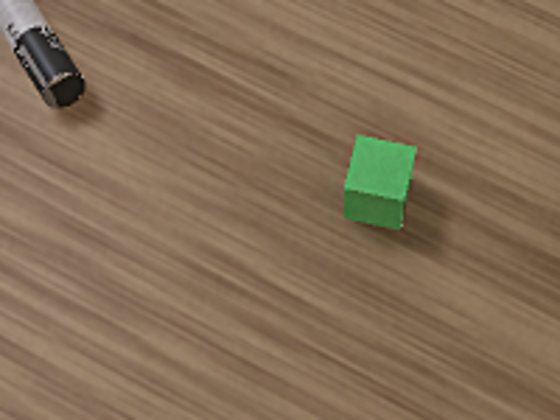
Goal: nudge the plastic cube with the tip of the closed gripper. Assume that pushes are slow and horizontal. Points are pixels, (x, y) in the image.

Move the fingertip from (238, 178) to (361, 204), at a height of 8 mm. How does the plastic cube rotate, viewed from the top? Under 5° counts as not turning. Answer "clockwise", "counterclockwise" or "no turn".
counterclockwise
